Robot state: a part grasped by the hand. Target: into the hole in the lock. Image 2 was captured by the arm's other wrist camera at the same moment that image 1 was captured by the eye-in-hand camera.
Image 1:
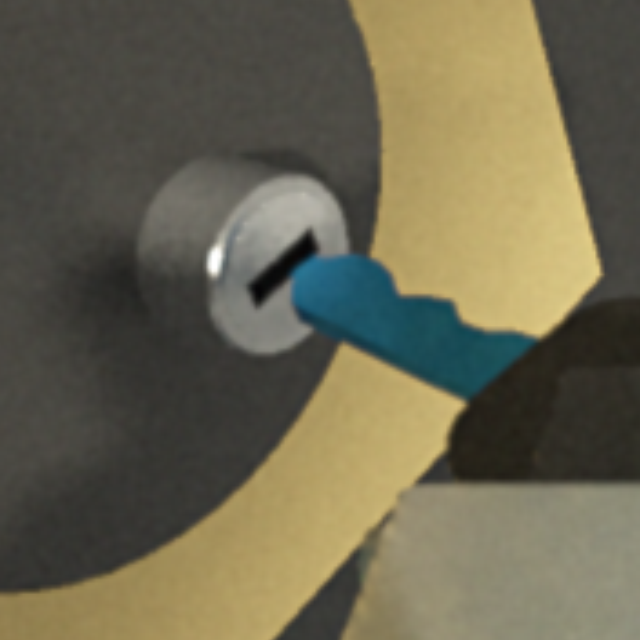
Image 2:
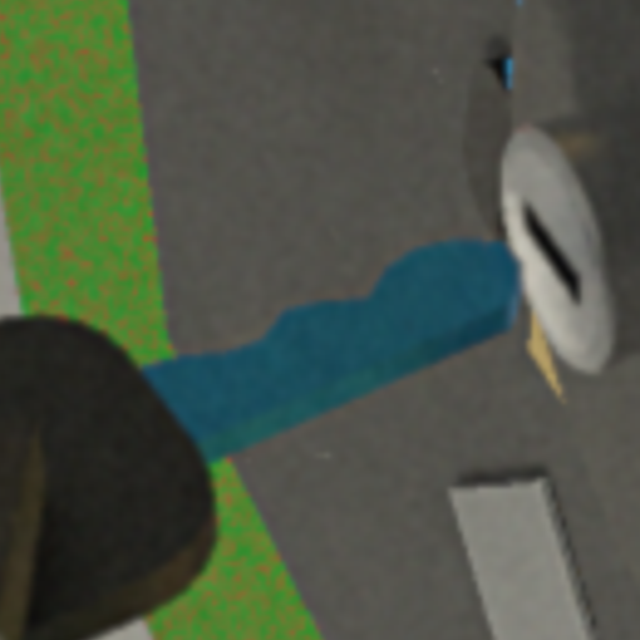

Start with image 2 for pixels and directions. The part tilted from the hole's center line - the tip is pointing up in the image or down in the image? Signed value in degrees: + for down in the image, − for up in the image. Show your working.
Tip at [513, 264]
30 mm back along its center line: [123, 435]
If it were straight, that would be at [98, 389]
The difference has a component of 50.8 px down in the image
At about 15.32 px/mm, that's 50.8 / 15.32 = 3.3 mm
Its rear end leans asin(3.3 / 30) = 6° that way, so its tip points up in the image
=> -6
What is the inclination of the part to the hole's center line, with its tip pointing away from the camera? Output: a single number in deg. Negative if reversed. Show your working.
If it were straight, the part would be seen about 72° from end-on
It's seen about 67° from end-on
Its rear end leans 72 - 67 = 5° toward the camera, so its tip points away from the camera
=> +5
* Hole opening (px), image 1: [283, 267]
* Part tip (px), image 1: [307, 274]
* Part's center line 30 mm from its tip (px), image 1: [543, 386]
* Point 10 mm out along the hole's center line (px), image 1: [368, 295]
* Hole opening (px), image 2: [551, 251]
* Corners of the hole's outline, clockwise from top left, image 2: [523, 193], [581, 275], [580, 311], [523, 228]
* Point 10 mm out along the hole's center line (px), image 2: [418, 291]
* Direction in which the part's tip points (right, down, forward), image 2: [0.85, -0.39, 0.34]
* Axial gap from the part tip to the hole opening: 2.9 mm
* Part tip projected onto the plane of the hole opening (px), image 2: [551, 253]
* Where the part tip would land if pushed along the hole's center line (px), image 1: [283, 266]
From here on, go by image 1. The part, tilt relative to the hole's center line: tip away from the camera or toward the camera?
Away
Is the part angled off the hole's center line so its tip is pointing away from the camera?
Yes
